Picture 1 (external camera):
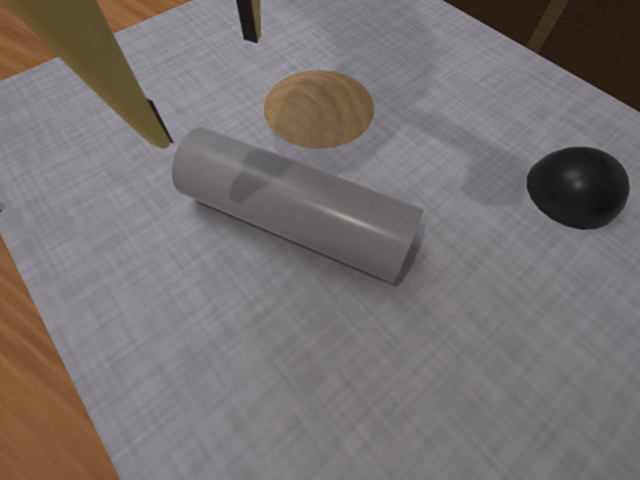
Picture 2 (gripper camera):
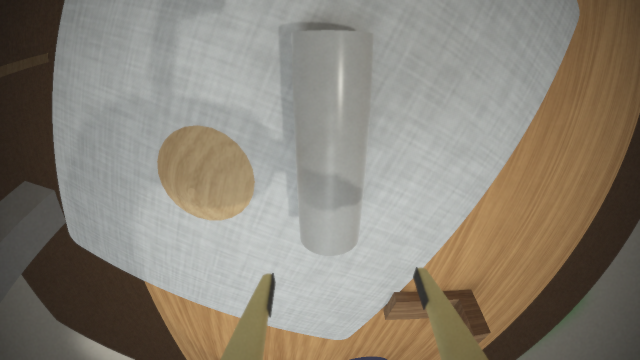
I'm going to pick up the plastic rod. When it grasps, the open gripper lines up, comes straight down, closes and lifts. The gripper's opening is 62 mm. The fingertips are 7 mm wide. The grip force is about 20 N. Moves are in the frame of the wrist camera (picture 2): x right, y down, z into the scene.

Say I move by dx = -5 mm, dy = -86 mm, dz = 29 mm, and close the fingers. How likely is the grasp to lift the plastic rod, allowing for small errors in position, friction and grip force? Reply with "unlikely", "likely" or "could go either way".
likely

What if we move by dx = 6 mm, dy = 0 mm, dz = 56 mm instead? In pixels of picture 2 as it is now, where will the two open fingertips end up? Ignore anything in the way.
(298, 246) and (393, 243)

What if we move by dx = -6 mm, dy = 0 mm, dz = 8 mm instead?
(265, 270) and (397, 267)

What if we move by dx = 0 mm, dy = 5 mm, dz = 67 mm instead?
(291, 250) and (381, 247)

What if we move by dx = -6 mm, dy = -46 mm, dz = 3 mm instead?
(259, 170) and (402, 168)
